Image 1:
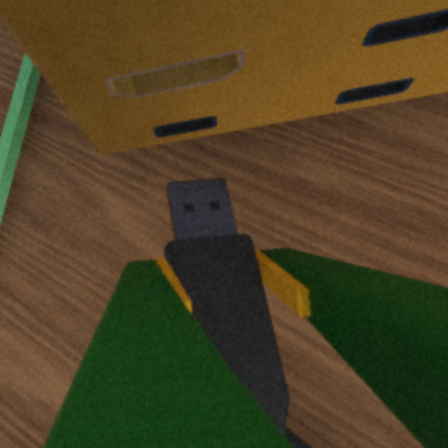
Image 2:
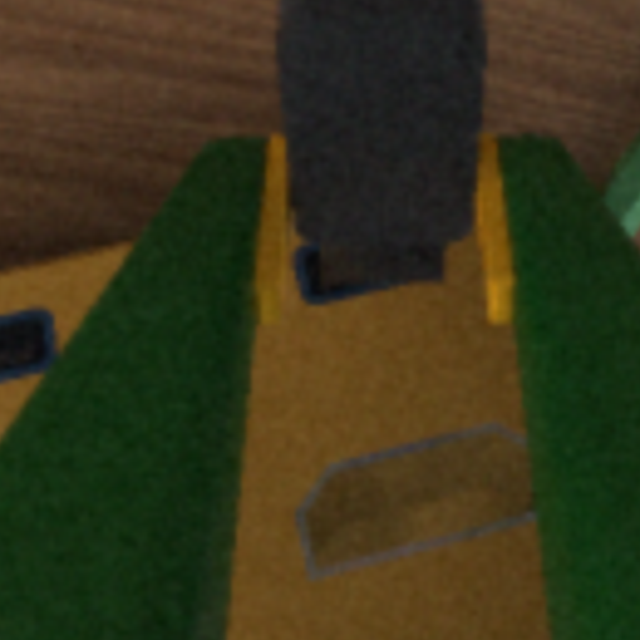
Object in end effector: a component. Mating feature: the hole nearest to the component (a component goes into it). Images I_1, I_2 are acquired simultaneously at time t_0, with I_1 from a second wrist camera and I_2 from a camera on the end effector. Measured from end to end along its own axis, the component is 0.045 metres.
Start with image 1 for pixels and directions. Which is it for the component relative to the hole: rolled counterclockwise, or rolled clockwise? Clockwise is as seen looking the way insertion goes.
Clockwise
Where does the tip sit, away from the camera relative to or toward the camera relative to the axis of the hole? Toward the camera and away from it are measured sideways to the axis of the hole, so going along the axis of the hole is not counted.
Toward
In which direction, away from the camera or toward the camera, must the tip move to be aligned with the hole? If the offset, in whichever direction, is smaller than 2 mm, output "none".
Away
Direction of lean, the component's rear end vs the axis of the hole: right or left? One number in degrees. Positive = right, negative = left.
0
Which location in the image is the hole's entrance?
(185, 127)
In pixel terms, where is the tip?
(194, 182)
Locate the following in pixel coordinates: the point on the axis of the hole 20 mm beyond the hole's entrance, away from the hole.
(202, 208)
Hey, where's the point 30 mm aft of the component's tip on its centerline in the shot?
(225, 340)
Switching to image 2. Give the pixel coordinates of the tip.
(383, 263)
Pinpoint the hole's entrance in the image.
(362, 262)
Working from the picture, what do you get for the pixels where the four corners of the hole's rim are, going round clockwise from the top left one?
(301, 254), (411, 228), (424, 270), (311, 297)
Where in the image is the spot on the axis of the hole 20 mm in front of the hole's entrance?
(358, 170)
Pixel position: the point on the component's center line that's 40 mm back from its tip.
(381, 24)
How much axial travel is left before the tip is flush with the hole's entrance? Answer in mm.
16 mm
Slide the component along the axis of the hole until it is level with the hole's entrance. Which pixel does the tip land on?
(385, 334)
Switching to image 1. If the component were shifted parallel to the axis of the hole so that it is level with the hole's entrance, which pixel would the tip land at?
(180, 113)
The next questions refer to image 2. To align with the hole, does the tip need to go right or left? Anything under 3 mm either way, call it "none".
none
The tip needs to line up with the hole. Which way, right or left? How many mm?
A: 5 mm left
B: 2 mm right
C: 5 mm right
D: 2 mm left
D
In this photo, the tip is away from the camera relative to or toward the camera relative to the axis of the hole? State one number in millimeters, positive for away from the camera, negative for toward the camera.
-8
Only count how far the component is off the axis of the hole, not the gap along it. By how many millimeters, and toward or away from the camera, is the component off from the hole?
8 mm toward the camera.
